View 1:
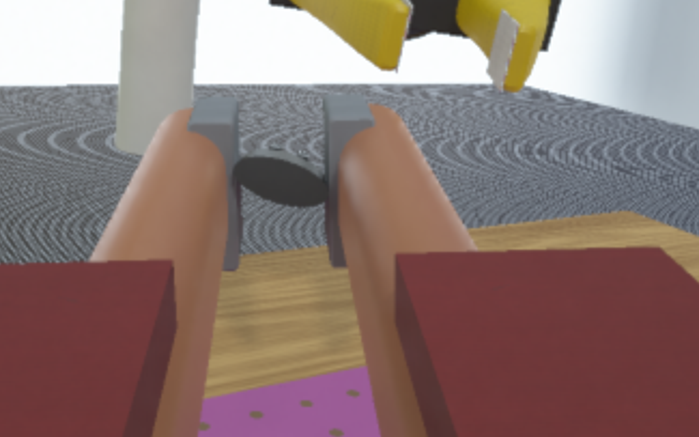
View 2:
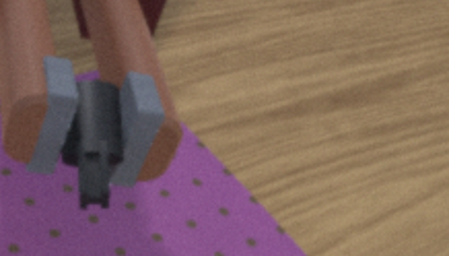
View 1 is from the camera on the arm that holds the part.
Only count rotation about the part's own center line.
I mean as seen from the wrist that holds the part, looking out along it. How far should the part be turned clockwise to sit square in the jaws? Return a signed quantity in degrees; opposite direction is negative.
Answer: -18

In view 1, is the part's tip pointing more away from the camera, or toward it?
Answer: Away

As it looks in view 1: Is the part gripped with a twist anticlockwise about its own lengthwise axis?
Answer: No

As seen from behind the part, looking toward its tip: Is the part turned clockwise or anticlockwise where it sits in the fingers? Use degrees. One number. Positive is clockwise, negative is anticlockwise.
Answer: +18
